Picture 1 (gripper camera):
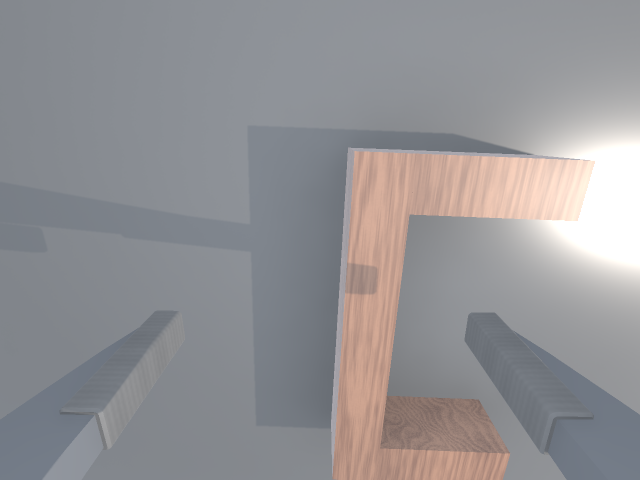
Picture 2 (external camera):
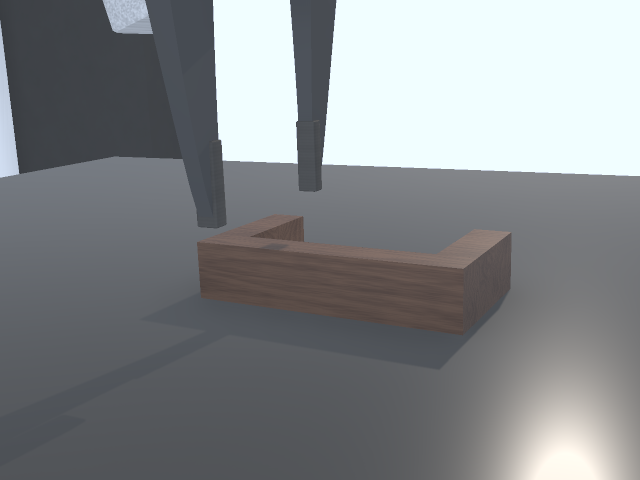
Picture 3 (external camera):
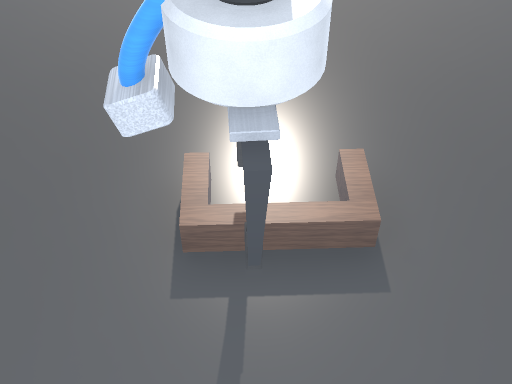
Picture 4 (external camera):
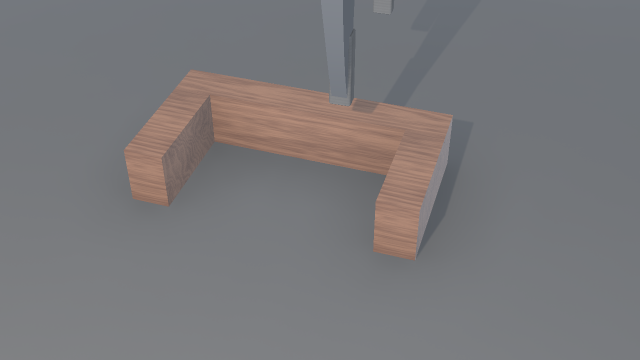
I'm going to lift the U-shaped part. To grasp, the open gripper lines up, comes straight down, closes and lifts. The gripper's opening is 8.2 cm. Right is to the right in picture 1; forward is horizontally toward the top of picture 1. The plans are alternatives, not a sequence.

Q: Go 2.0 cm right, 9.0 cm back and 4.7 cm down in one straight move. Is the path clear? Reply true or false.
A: false

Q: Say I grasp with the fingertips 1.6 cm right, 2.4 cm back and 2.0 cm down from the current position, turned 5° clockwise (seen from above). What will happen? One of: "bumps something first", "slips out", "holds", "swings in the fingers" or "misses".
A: misses

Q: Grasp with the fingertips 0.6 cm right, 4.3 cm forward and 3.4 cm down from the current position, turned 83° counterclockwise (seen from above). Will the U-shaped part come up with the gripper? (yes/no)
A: no

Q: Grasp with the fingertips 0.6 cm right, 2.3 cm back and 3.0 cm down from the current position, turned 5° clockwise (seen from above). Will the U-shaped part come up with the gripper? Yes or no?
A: Yes

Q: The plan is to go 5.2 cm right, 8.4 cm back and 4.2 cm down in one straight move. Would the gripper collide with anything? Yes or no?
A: Yes

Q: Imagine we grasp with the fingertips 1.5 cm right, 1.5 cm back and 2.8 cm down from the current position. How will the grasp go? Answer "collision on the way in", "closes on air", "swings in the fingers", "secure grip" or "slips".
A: secure grip
